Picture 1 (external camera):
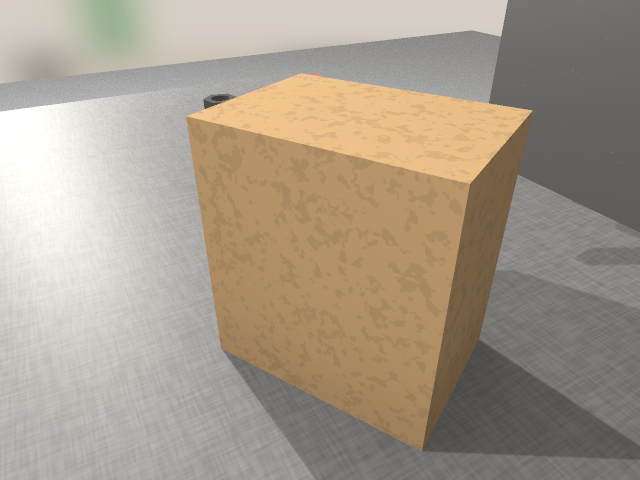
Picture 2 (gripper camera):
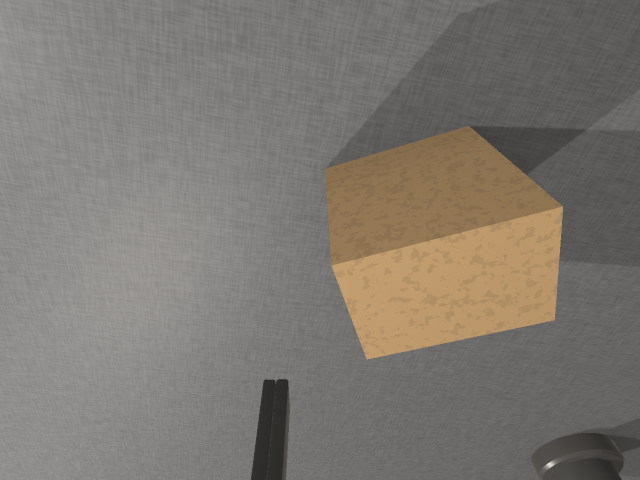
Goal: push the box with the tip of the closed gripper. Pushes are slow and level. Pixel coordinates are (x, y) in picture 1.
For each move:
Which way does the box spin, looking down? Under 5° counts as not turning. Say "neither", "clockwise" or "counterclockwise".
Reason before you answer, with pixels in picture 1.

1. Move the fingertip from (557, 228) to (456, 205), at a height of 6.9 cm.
Center of mass: (355, 245)
Looking along the push, its line passes 0.3 cm right of the center of mass.
That leaves almost no lever to turn it.
Answer: neither
